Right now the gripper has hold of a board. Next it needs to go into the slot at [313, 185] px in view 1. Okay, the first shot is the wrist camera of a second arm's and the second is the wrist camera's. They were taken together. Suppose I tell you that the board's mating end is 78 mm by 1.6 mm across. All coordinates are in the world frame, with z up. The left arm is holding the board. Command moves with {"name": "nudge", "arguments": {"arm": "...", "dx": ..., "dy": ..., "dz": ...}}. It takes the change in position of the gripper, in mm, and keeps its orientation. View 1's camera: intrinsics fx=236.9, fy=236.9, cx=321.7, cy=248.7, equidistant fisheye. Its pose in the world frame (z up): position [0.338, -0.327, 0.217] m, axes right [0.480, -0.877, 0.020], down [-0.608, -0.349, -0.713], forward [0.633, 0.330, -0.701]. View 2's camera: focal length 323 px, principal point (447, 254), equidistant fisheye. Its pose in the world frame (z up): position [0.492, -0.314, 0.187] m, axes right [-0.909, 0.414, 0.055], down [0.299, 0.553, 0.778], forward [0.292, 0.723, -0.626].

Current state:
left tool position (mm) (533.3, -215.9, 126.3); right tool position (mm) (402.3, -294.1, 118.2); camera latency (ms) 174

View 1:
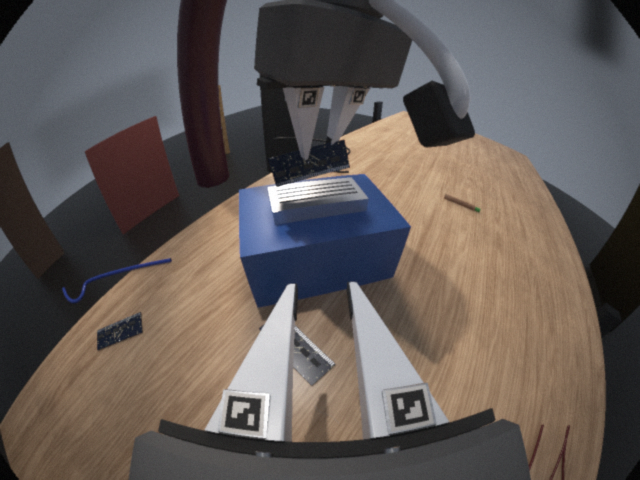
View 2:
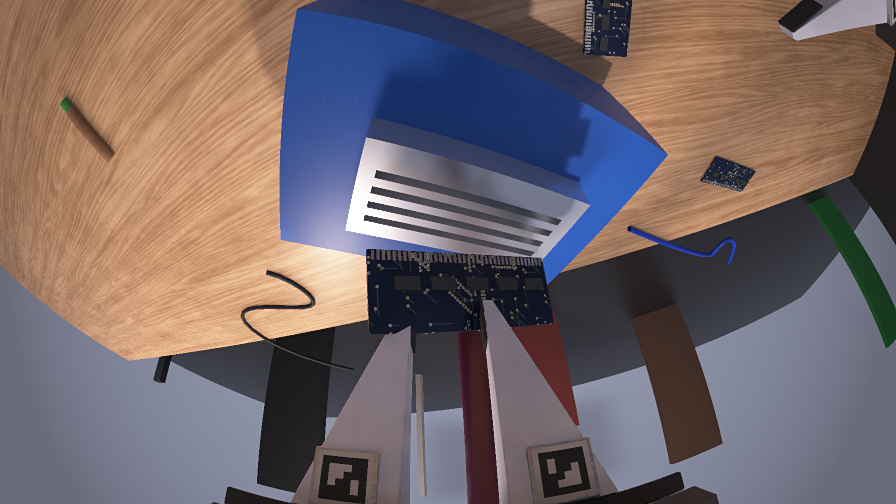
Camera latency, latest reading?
174 ms
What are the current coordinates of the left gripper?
(533.3, -215.9, 126.3)
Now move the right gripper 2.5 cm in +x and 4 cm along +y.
{"name": "nudge", "arguments": {"arm": "right", "dx": 25.0, "dy": 40.0, "dz": 0.0}}
